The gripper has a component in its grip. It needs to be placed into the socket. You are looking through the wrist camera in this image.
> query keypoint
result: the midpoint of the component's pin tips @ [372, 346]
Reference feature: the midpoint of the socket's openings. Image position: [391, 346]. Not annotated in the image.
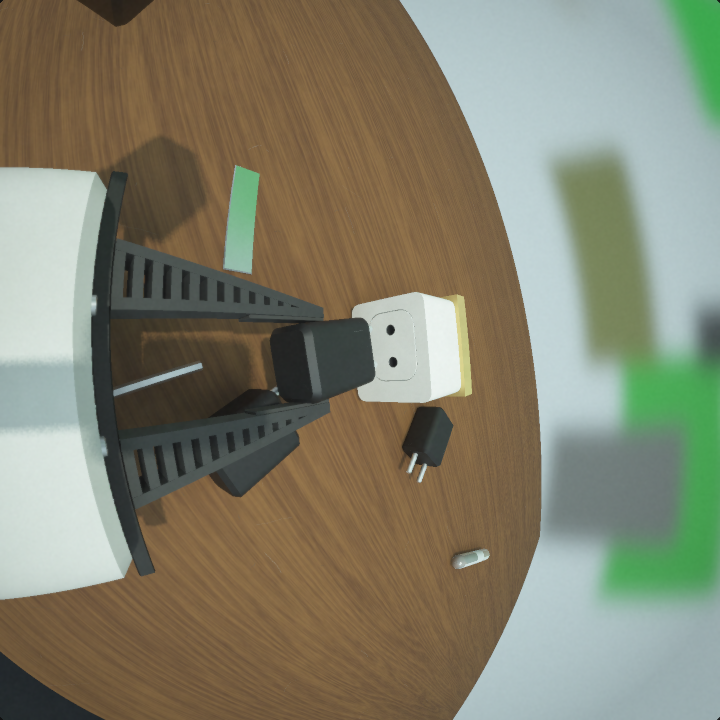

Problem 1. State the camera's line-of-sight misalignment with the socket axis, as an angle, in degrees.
36°

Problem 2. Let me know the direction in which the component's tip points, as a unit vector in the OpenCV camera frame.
[0.58, -0.16, 0.79]

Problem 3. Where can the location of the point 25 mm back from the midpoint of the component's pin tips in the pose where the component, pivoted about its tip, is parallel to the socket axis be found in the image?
[338, 347]

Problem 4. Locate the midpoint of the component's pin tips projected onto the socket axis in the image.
[369, 346]

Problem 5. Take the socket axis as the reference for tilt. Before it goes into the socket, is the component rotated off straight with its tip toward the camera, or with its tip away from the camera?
It's rotated with its tip away from the camera.

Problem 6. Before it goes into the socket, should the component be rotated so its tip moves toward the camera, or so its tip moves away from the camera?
It should be rotated so its tip moves toward the camera.

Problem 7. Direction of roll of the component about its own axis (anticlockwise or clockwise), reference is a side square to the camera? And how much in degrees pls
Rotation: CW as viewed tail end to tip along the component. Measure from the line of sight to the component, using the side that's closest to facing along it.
Clockwise, 6°

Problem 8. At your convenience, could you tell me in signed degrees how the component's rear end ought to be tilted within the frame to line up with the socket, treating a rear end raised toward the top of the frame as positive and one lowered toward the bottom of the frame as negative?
+7°

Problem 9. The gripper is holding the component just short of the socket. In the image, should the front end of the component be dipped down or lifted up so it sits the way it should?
down

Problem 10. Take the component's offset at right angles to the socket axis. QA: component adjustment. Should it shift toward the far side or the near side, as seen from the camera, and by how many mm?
Far side, 1.6 mm

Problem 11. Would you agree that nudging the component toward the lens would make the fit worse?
Yes
